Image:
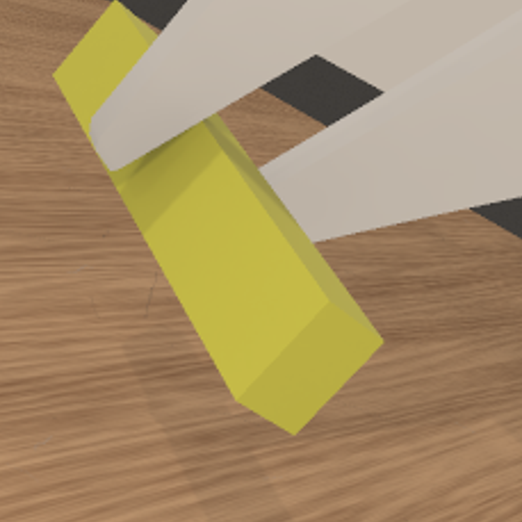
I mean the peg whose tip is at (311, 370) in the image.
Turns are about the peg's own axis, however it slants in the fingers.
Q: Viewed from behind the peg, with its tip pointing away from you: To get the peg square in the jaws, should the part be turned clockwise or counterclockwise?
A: Counterclockwise

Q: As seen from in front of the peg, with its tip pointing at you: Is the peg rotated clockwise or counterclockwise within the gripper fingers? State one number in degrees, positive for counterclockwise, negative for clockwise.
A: 18
